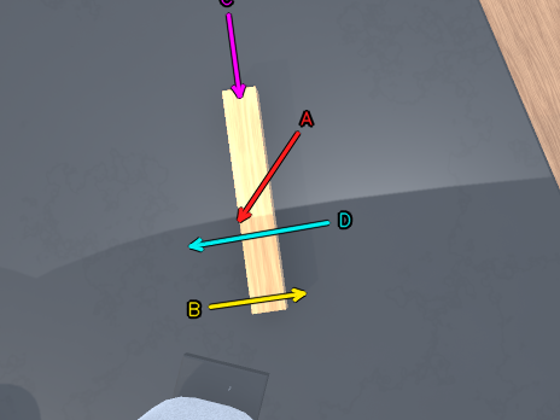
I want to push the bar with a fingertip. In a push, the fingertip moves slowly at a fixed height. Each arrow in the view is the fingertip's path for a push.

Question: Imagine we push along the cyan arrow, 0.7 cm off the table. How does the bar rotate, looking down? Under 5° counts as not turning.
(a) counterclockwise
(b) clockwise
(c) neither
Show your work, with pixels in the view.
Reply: The push goes from (327, 222) to (191, 246).
In the view, it goes mostly left.
The center of mass is at (255, 200).
The push's line passes below the center of mass.
Pushing left, below the center of mass, turns it clockwise.
Answer: b
